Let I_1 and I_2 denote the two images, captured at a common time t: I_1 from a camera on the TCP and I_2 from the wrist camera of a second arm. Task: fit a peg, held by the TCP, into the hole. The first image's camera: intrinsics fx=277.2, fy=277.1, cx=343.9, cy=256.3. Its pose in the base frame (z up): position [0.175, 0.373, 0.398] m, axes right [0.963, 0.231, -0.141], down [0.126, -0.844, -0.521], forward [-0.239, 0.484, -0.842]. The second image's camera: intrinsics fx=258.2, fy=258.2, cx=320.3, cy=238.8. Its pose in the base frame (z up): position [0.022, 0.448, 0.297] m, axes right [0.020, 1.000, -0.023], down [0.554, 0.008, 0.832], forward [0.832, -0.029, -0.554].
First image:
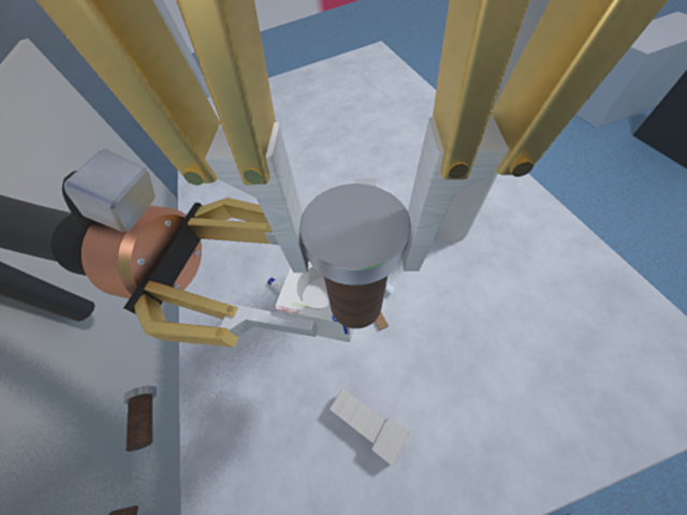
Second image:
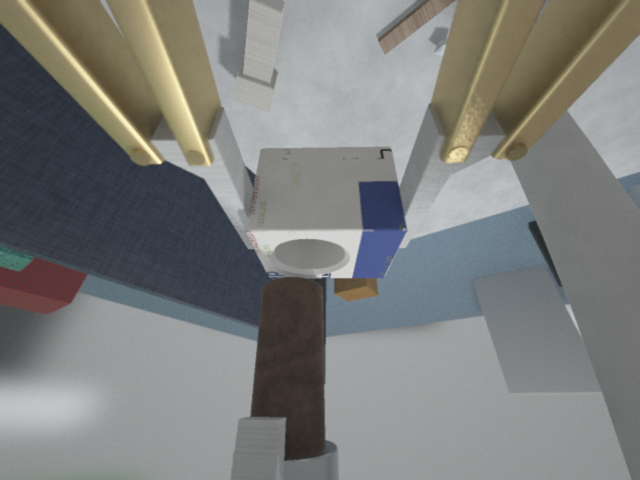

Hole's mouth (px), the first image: (319, 284)
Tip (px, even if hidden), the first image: (356, 304)
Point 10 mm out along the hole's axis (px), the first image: (317, 276)
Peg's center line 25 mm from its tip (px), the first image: (355, 286)
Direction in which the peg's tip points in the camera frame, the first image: [0.04, 0.54, 0.84]
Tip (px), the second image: (292, 285)
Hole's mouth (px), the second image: (309, 259)
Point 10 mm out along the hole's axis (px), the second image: (309, 281)
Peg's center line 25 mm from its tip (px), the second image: (290, 337)
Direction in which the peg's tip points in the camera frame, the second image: [-0.02, -0.88, 0.47]
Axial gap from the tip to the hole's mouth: 2.5 mm
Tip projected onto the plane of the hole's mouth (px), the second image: (293, 281)
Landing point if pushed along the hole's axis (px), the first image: (356, 306)

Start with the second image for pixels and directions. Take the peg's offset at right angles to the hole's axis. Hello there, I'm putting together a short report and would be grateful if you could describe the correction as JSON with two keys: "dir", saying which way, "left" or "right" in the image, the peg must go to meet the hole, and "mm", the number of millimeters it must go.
{"dir": "right", "mm": 7.2}

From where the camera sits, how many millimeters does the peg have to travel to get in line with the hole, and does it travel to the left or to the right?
7.2 mm, to the right

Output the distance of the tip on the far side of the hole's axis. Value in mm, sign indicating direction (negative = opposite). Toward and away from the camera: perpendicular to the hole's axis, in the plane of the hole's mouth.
27.0

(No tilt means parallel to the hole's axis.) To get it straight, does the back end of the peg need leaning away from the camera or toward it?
Toward the camera

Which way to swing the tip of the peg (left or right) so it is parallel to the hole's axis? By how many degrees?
1° right
